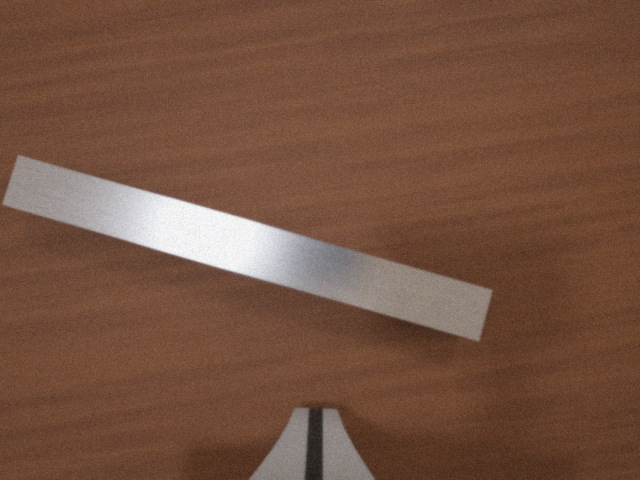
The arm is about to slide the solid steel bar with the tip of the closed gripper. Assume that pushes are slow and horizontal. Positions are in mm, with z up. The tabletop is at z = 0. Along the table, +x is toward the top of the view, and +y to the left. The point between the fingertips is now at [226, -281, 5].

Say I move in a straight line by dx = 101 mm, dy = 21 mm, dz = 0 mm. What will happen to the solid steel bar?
It slides, and turns counterclockwise by about 40° (seen from above).

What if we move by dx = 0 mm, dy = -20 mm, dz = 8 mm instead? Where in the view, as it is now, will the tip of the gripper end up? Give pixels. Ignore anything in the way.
[381, 425]
